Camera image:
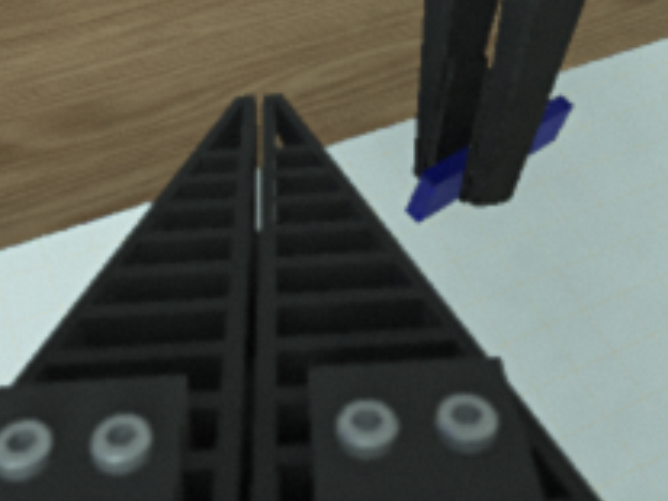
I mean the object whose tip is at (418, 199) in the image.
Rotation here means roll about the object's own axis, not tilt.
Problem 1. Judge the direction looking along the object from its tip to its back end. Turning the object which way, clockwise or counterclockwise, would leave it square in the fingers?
Counterclockwise
